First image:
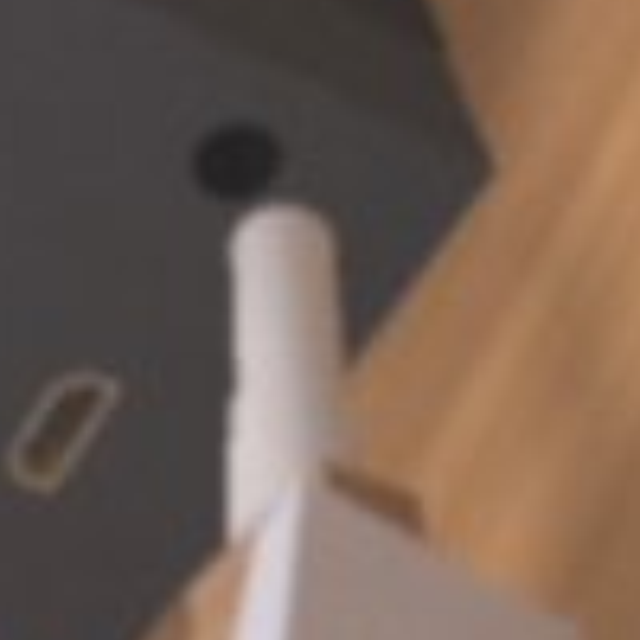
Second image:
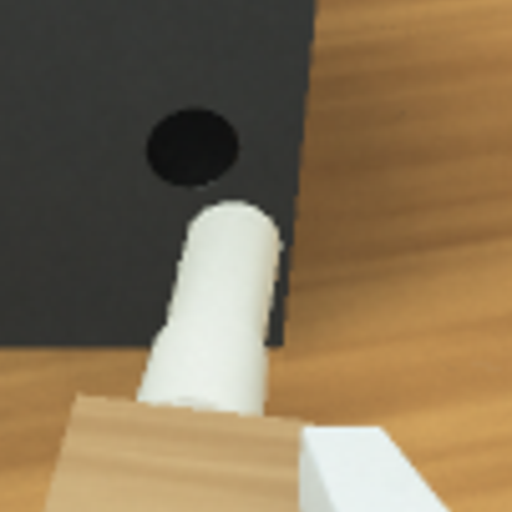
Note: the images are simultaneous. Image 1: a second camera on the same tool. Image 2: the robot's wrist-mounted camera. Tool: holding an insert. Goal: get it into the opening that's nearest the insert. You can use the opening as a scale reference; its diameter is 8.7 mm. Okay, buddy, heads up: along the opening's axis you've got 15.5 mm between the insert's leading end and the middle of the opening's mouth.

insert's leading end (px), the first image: x=282, y=240
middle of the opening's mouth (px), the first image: x=238, y=163
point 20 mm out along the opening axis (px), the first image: x=268, y=291
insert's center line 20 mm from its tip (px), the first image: x=293, y=418
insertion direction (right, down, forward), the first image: [-0.27, -0.48, 0.84]
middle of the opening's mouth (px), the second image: x=192, y=149
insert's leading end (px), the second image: x=234, y=240
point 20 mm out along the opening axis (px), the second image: x=209, y=261
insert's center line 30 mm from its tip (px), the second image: x=194, y=435
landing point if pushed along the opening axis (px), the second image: x=219, y=155
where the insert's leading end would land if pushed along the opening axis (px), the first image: x=258, y=145
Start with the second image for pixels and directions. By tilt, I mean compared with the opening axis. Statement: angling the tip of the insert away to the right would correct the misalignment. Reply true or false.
false
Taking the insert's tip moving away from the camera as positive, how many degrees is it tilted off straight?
3°
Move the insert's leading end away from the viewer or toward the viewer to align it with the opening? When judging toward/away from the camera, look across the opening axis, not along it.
toward
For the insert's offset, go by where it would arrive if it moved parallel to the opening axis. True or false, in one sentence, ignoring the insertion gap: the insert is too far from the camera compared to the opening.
True, it is too far from the camera.
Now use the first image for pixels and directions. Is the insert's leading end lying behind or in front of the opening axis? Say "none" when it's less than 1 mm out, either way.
in front
